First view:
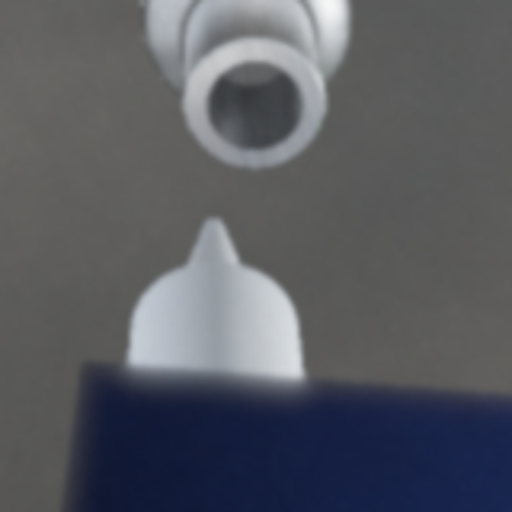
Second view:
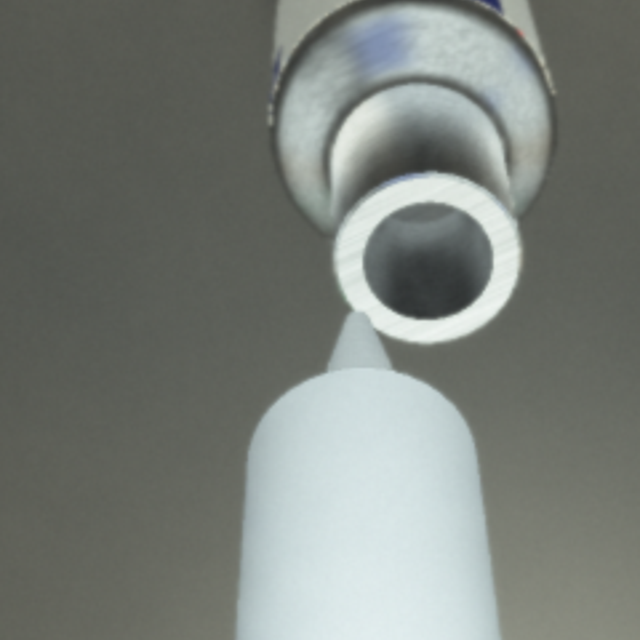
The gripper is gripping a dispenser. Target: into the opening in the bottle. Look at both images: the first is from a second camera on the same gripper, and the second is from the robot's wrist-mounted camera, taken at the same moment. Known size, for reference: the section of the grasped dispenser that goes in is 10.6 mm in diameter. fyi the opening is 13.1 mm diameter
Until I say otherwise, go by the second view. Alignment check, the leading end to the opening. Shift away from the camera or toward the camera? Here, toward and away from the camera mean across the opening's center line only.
Away
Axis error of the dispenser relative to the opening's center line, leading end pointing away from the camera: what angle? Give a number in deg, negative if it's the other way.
0
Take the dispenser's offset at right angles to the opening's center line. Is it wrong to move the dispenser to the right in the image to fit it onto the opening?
No
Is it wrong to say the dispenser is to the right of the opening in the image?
Yes
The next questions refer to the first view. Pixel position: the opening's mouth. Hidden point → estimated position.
(254, 106)
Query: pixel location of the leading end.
(213, 226)
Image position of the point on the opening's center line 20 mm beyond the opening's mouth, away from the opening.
(260, 171)
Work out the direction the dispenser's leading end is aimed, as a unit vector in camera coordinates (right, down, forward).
[-0.08, -0.52, 0.85]
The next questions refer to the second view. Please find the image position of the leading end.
(357, 320)
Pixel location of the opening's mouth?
(428, 262)
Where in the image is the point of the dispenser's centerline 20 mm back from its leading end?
(361, 438)
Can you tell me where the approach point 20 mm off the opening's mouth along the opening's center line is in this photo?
(438, 359)
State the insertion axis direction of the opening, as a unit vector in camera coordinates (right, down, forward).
[-0.08, -0.52, 0.85]
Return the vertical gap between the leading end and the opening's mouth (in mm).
21.6
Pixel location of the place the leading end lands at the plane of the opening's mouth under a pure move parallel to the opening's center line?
(354, 218)
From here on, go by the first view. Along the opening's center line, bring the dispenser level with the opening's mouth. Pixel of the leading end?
(212, 151)
